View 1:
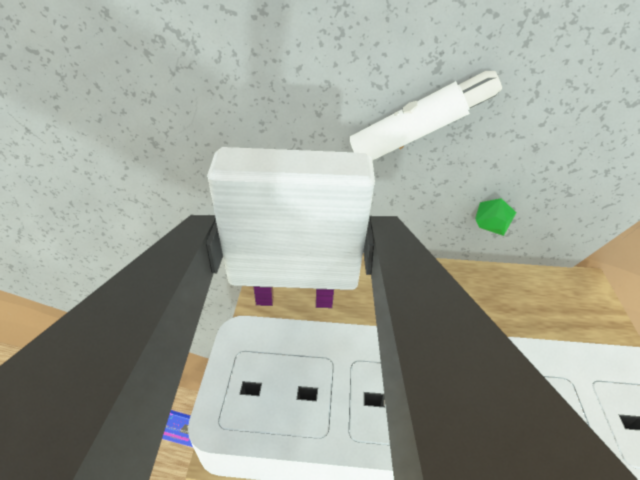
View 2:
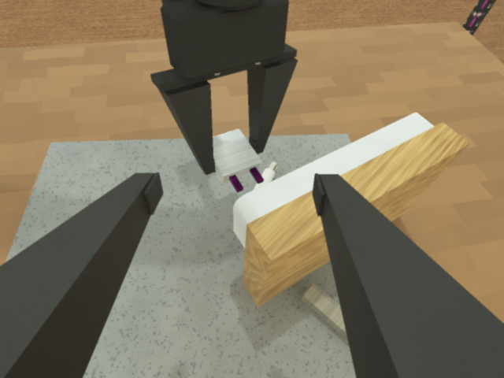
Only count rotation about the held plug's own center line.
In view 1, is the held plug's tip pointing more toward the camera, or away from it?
away
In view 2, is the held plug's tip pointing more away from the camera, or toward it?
toward
